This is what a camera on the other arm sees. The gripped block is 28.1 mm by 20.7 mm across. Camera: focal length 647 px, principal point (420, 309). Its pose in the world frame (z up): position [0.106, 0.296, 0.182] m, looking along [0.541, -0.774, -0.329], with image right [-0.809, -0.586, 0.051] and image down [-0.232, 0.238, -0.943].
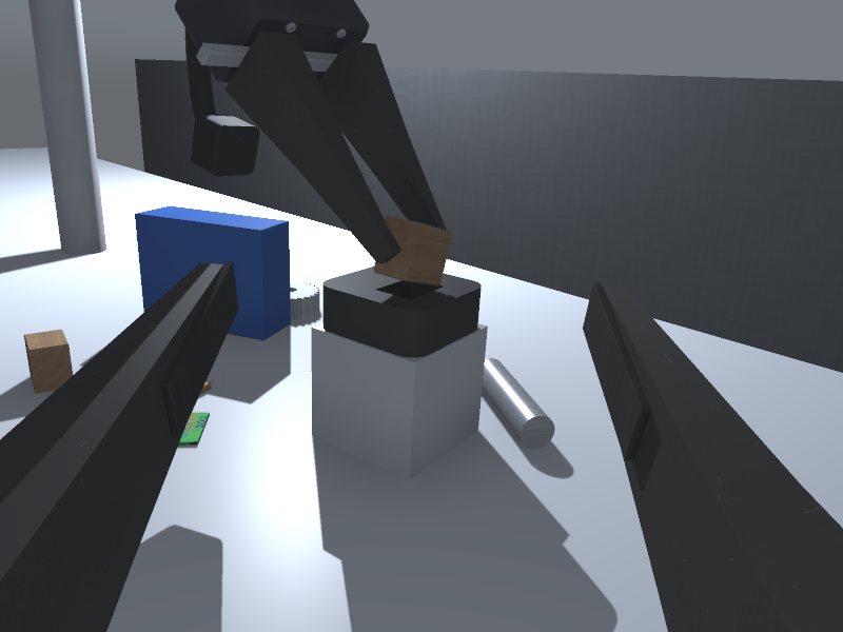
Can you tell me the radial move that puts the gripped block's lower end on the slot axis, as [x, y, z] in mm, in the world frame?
[2.2, -6.0, 0.0]

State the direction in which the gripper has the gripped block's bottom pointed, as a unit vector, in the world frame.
[0.01, 0.29, -0.96]

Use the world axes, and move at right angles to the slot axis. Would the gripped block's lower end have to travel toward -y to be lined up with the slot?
yes

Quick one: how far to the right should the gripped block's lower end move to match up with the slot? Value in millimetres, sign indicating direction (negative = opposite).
1.8

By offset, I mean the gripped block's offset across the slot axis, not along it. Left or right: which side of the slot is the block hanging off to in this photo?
left

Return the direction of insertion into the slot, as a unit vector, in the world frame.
[0.00, 0.00, -1.00]

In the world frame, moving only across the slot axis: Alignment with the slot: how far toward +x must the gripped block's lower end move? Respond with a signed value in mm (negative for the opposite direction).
2.2

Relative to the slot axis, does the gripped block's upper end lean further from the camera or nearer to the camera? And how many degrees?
further, 13°

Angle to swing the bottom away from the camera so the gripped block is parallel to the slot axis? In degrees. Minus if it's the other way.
13

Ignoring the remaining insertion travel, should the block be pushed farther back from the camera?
Yes.

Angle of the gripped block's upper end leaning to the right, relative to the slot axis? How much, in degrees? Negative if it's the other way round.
10

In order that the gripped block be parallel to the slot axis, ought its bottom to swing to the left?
no
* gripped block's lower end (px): (407, 279)
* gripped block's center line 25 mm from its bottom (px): (418, 229)
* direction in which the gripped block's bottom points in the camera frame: [-0.23, 0.97, 0.09]
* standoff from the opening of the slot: 6.0 mm
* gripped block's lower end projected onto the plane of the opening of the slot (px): (406, 291)
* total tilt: 17°
